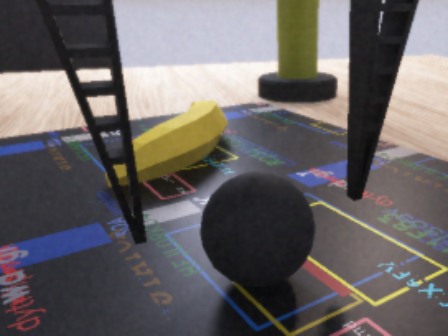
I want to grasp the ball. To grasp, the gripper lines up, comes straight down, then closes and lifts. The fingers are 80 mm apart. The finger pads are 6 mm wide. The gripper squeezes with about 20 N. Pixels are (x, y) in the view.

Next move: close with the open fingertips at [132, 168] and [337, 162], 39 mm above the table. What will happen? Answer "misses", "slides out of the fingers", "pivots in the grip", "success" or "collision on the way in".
misses
